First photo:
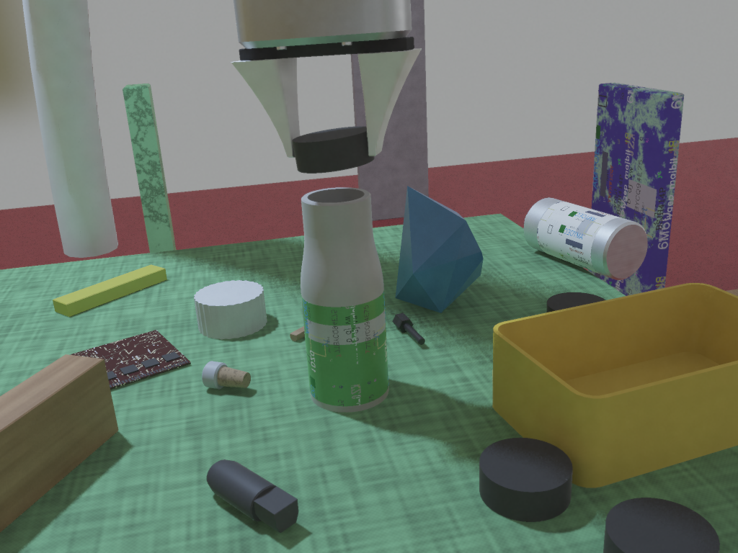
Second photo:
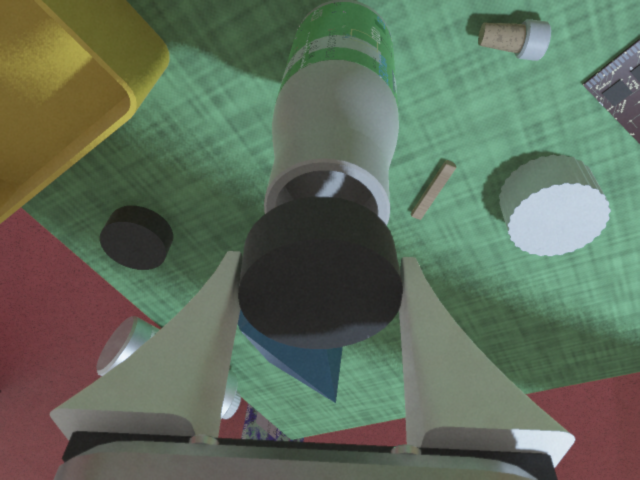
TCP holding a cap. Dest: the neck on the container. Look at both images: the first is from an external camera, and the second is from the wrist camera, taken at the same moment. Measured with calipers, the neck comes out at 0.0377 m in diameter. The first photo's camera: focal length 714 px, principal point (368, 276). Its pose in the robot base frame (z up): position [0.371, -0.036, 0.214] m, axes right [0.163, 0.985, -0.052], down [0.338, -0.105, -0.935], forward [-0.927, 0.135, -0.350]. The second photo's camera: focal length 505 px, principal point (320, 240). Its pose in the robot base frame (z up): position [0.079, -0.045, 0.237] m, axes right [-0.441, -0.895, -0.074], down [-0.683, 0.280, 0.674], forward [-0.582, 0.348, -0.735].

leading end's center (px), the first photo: (336, 164)
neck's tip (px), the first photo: (335, 195)
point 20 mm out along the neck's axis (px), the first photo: (333, 158)
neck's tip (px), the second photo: (326, 213)
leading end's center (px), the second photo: (319, 255)
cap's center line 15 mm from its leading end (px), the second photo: (320, 296)
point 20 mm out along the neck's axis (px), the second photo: (321, 260)
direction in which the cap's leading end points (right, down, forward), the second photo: [-0.02, -0.67, 0.74]
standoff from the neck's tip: 16.8 mm
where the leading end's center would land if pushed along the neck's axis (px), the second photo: (323, 217)
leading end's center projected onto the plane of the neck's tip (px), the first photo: (338, 194)
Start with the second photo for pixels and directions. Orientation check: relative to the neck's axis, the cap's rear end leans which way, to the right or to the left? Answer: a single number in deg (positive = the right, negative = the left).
5
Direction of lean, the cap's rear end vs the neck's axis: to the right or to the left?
right
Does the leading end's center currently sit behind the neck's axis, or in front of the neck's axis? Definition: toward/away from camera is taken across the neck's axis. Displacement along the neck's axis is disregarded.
behind
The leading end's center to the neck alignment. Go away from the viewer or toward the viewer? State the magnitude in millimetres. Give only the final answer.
toward, 1.5 mm
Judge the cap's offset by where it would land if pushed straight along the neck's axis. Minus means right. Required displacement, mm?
-0.7 mm
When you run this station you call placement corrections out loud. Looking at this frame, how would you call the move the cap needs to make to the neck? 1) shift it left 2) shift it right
2
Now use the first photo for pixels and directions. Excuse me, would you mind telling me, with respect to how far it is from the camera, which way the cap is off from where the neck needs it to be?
Too far from the camera
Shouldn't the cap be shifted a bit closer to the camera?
Yes
